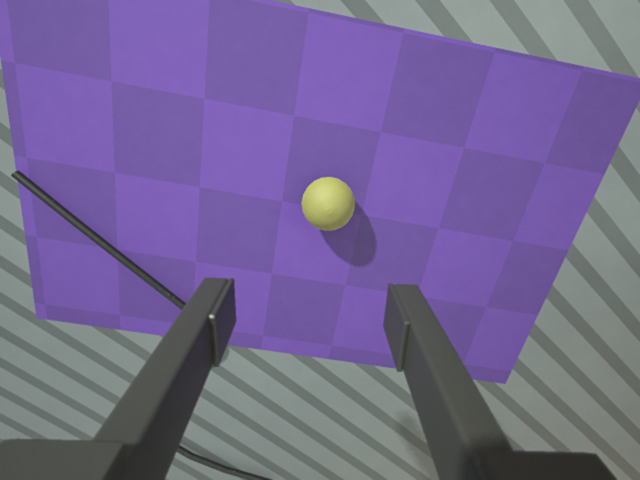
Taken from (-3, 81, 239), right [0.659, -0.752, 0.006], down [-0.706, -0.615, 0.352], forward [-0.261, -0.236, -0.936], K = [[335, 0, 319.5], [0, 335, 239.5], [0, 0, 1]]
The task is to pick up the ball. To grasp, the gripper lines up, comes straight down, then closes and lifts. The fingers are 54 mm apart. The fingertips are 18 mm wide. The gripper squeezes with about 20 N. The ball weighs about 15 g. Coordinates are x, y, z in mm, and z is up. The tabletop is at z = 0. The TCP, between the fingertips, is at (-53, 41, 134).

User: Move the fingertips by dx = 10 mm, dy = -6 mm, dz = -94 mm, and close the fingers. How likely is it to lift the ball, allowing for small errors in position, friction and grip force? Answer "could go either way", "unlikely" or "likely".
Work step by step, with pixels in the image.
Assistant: Open fingertips: (288, 216) and (375, 219)
Their height above the table: 40 mm
Way in: clear.
Between the pads: nothing. They close 4 mm short of it.
Answer: unlikely

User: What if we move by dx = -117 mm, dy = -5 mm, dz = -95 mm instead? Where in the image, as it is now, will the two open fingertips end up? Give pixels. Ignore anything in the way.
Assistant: (175, 342) and (250, 344)

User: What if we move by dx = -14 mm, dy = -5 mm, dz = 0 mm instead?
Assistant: (225, 332) and (369, 337)

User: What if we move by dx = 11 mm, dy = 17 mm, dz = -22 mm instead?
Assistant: (229, 229) and (363, 234)

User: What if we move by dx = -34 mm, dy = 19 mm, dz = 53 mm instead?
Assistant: (23, 472) and (264, 478)

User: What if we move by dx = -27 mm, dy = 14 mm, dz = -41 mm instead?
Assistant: (198, 276) and (309, 280)

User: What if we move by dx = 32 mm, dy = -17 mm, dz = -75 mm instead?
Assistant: (325, 209) and (422, 213)

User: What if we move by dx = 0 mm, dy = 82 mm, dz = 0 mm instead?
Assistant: (15, 144) and (195, 152)
